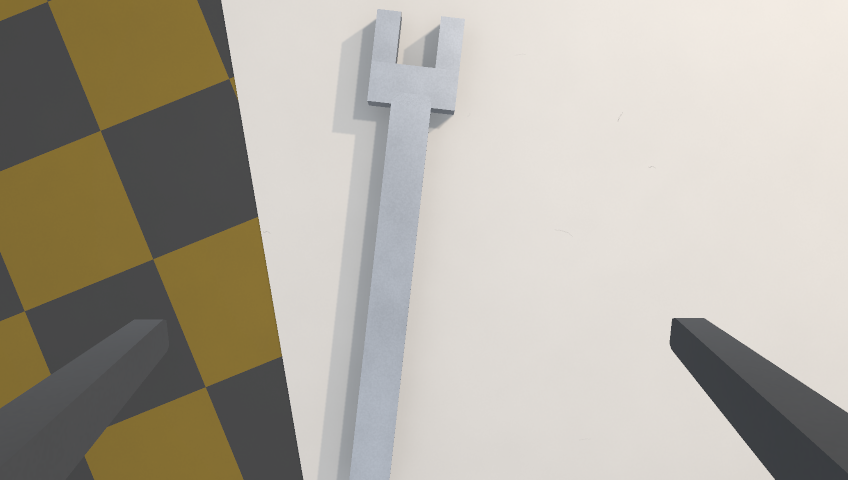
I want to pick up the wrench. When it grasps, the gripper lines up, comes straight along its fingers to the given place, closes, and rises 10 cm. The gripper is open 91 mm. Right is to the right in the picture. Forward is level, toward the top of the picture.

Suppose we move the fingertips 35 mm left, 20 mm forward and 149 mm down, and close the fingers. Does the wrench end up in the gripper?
Yes
